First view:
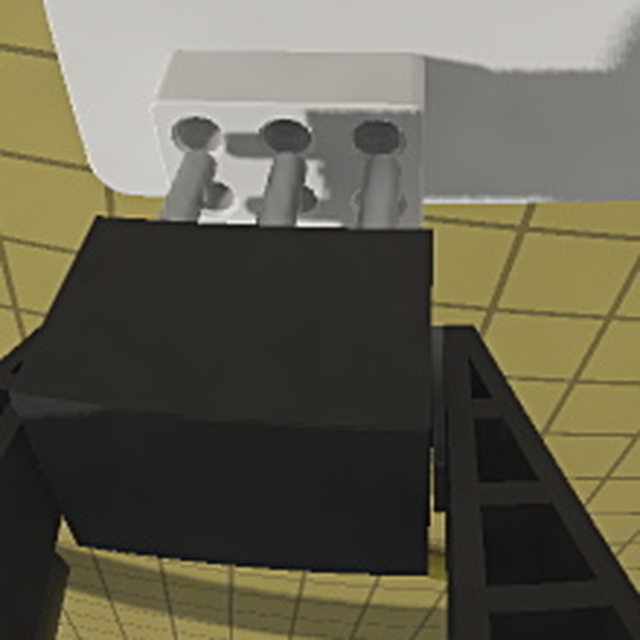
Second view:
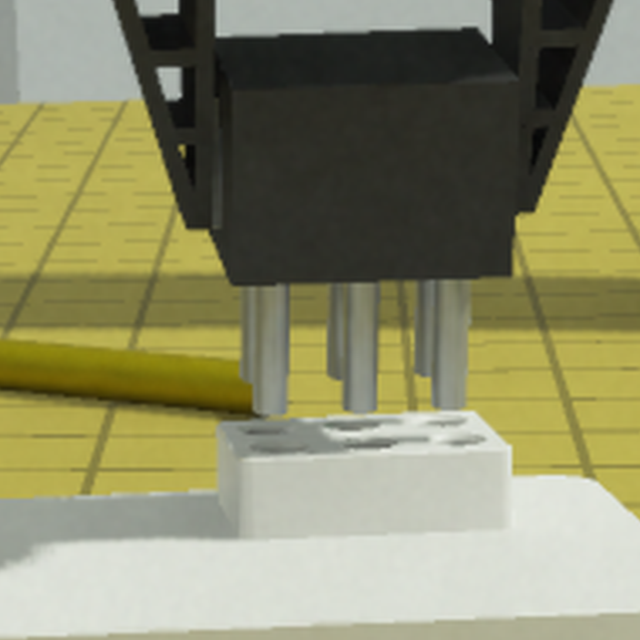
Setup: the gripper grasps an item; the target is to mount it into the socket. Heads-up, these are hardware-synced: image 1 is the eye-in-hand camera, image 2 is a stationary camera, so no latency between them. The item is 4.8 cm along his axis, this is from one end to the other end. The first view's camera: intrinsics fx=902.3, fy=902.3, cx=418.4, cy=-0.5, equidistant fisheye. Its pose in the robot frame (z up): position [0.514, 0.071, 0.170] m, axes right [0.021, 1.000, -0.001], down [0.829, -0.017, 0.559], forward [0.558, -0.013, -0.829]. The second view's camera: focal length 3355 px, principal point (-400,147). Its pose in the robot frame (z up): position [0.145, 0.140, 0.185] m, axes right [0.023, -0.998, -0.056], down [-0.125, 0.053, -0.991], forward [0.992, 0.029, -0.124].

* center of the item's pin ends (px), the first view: (292,204)
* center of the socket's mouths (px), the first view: (290,172)
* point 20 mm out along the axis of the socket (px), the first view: (273,286)
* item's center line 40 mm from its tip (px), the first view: (241,439)
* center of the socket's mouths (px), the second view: (359,433)
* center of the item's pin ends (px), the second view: (351,390)
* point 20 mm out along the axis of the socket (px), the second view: (355,290)
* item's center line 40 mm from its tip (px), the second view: (357,113)
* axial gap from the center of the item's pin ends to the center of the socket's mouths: 6 mm
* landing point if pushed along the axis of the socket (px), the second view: (352,434)
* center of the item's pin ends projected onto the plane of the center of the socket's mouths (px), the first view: (297,172)
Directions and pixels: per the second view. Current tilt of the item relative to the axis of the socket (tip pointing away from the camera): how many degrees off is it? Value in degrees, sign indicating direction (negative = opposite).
+10
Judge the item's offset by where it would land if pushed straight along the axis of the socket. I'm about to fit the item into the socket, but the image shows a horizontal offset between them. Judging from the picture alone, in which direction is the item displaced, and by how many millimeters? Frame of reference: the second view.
Left, 1 mm.
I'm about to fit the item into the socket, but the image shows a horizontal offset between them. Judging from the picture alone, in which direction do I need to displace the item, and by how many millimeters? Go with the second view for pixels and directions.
Right, 1 mm.
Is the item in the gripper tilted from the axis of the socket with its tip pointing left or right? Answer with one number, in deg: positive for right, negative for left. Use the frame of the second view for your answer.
-3
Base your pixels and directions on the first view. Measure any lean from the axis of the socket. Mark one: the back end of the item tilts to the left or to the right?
left
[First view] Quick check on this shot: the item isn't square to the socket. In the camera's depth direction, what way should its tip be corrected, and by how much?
Toward the camera, 10°
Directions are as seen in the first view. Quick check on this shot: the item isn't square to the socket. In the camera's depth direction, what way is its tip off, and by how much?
Away from the camera, 10°
